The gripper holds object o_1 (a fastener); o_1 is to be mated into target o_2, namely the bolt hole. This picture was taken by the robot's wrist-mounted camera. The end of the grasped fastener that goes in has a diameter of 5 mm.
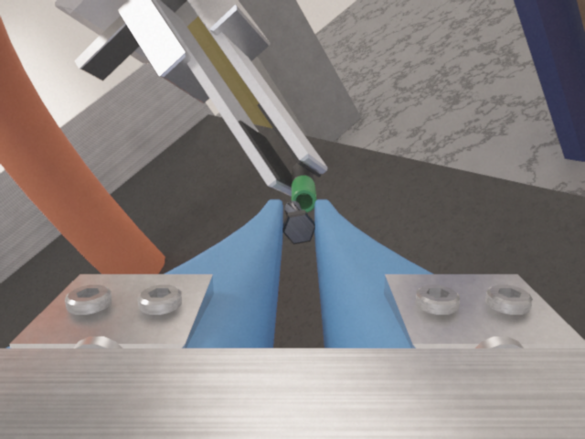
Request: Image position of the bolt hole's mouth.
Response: [304, 201]

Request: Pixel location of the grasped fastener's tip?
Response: [292, 208]

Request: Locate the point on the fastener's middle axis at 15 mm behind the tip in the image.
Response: [296, 218]

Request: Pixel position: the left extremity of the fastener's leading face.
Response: [284, 208]

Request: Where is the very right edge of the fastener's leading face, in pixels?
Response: [300, 207]

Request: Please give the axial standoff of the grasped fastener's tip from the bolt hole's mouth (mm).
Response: 9.1

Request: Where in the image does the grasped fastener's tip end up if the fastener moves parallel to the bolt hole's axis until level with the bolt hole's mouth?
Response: [292, 199]

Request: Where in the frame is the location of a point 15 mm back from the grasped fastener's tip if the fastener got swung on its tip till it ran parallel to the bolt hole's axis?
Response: [292, 225]

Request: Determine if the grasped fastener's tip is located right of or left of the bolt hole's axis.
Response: Left

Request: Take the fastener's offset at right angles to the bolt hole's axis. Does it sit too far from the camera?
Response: No.

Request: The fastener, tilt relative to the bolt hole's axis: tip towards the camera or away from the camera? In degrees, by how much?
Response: 7 degrees away

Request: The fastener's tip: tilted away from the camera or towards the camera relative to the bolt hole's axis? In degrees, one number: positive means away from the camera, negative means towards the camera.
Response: 7

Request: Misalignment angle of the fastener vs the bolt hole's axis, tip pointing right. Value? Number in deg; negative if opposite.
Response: -4
